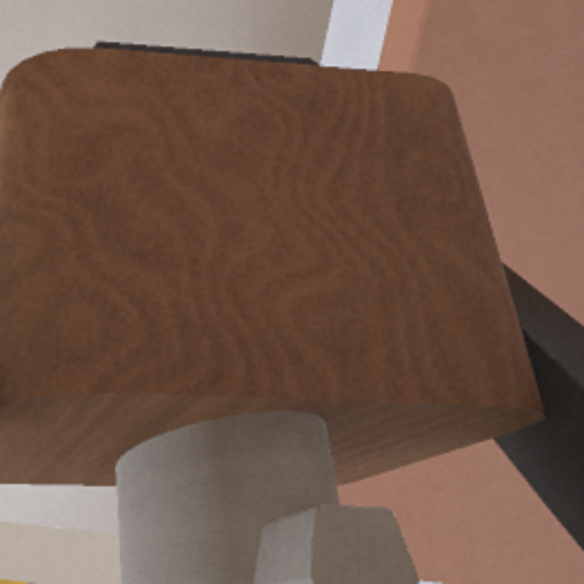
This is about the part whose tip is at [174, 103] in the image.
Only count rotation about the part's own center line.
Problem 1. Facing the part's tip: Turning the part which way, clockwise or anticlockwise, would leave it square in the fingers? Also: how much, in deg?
8° clockwise
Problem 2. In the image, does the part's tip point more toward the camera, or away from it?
away
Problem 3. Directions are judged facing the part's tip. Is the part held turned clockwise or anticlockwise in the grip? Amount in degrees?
8° anticlockwise
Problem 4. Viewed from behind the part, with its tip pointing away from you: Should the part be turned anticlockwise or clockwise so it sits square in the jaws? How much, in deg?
8° anticlockwise
